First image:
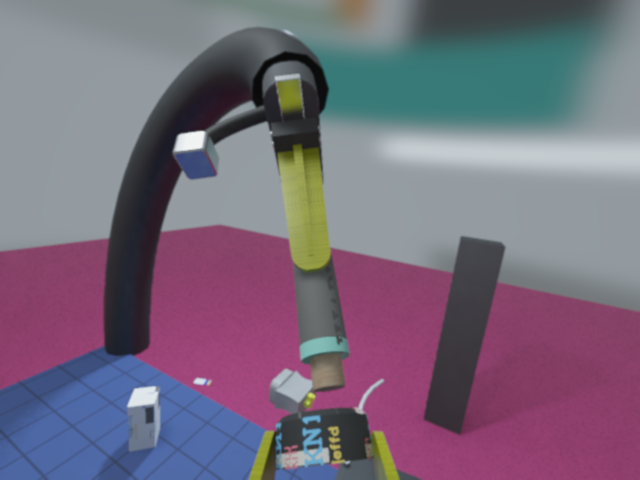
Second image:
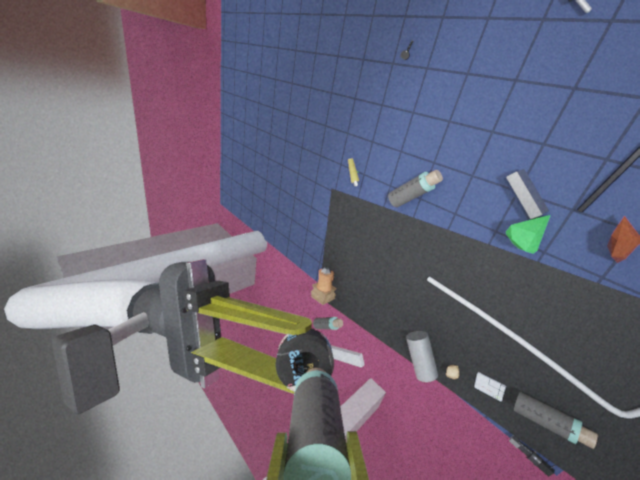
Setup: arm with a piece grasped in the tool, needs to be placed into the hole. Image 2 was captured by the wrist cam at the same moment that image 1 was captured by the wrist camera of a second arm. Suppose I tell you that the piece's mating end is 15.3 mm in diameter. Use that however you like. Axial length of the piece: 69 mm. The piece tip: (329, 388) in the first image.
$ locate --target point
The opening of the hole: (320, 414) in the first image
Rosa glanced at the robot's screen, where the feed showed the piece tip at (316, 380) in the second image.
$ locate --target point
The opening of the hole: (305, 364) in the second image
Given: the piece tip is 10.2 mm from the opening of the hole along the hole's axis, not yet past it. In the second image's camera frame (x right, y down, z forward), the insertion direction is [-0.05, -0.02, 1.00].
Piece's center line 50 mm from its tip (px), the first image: (316, 288)
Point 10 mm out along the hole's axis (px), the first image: (318, 388)
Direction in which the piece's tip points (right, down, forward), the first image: [0.12, 0.80, -0.58]
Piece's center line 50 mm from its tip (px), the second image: (316, 439)
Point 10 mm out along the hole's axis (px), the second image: (305, 372)
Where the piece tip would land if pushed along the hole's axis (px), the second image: (315, 372)
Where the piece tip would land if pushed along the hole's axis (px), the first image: (332, 415)

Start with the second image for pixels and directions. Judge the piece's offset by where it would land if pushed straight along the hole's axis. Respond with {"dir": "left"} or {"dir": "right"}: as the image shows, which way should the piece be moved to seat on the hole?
{"dir": "left"}

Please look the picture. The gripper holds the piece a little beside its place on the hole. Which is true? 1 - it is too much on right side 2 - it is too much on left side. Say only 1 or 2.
1

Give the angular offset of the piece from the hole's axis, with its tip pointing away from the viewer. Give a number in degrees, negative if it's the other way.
2

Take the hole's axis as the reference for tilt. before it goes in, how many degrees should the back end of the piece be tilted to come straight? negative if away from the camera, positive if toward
-2°

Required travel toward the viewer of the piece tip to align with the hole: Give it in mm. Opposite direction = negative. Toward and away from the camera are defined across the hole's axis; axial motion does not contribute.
5

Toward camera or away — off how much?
5 mm away from the camera.

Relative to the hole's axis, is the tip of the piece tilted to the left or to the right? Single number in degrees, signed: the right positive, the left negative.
2

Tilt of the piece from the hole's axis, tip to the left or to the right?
Right

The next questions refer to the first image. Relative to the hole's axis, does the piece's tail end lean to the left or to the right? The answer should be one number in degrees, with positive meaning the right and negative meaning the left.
-2

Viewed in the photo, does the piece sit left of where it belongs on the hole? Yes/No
No

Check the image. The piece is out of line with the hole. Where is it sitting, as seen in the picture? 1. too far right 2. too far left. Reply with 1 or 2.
1
